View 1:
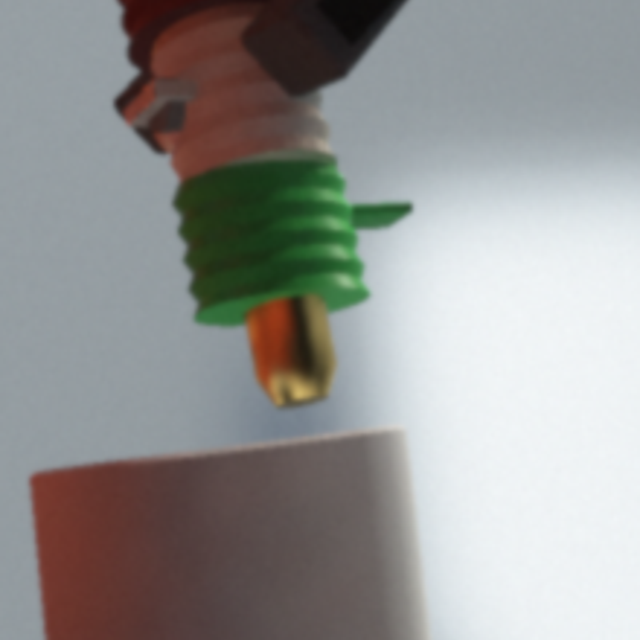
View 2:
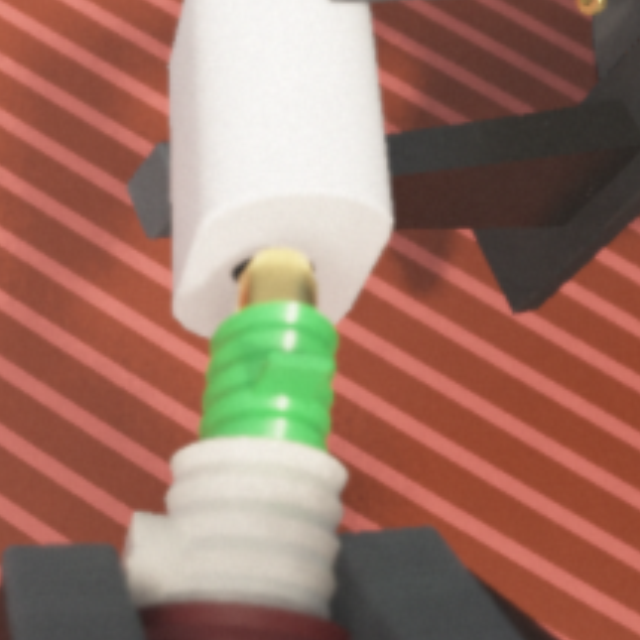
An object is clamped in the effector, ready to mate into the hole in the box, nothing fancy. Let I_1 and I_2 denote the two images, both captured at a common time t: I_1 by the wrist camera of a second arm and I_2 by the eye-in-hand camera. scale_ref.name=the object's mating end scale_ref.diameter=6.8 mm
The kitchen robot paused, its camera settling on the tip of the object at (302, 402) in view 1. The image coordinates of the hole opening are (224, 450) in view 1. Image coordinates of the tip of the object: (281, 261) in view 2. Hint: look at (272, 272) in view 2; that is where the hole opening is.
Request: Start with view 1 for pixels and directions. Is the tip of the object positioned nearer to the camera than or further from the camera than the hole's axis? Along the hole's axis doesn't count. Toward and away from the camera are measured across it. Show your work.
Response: View 1: tip at (302, 402), hole at (224, 450)
View 2: tip at (281, 261), hole at (272, 272)
Let g be the gap along the axis, d the offset away from view 1's camera, and s the offset to the right in view 1
s ≈ 6.6 mm
In view 1 it looks 3.0 mm out along the axis: 1.0 g - 0.03 d = 3.0
In view 2 it looks 0.8 mm across the axis (right is positive): -0.74 d + 0.68 s = 0.8
Solving: g = 3.1 mm, d = 5.0 mm
Answer: Further
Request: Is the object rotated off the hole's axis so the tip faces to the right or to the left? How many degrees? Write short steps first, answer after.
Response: Tip at (302, 402)
30 mm back along its center line: (232, 63)
If it were straight, that would be at (250, 45)
The difference has a component of 20.0 px to the left
At about 11.67 px/mm, that's 20.0 / 11.67 = 1.7 mm
Its back end leans asin(1.7 / 30) = 3° that way, so its tip points to the right
Answer: Right, 3°
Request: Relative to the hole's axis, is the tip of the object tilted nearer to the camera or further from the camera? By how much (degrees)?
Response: Nearer, 7°
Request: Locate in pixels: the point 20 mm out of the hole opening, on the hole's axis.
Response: (192, 199)
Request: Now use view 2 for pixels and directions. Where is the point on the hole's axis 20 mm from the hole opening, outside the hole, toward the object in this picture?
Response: (280, 483)
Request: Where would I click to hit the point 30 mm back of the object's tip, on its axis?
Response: (241, 603)
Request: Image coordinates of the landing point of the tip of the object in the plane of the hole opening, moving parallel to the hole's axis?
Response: (279, 228)
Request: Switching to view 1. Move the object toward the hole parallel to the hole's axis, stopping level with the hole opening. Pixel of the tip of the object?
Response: (307, 440)
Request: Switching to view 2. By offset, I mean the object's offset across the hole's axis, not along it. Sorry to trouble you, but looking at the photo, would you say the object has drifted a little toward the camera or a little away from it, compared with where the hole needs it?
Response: toward
